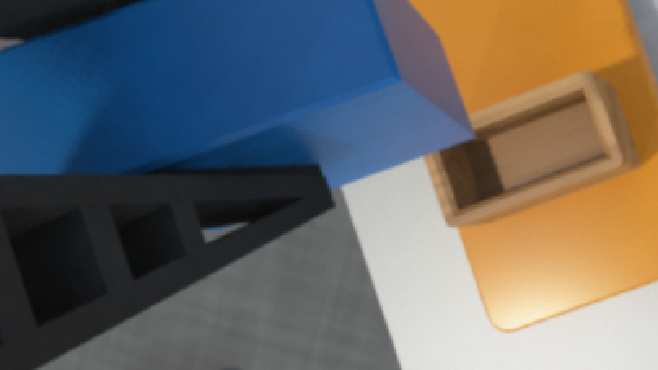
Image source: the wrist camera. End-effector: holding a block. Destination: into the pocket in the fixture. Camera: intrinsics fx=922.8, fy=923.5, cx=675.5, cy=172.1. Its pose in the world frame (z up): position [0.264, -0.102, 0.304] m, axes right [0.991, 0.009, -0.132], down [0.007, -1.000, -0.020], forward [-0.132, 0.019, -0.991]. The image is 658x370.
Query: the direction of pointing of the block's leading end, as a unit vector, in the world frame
[-0.18, -0.07, -0.98]
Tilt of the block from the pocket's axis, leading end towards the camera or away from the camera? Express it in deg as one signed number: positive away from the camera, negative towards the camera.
10
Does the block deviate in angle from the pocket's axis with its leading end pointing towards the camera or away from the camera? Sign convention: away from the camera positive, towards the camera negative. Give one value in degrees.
10
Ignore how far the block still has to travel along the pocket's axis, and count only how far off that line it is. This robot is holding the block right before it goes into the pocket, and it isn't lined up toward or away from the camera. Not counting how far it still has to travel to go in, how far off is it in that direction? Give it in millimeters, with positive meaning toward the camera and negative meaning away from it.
+2.1 mm
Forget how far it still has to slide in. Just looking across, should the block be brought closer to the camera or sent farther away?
farther away
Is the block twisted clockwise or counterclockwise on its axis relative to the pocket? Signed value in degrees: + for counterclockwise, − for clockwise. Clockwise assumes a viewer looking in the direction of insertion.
1
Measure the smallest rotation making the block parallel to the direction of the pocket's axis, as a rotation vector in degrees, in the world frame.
[4, -11, 0]
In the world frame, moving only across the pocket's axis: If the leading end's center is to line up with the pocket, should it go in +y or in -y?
+y
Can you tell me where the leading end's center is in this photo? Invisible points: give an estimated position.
(331, 132)
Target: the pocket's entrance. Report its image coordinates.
(518, 149)
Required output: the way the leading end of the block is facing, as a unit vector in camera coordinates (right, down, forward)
[-0.05, 0.09, 0.99]
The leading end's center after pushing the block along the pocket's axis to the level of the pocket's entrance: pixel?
(526, 156)
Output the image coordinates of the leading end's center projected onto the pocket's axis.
(318, 119)
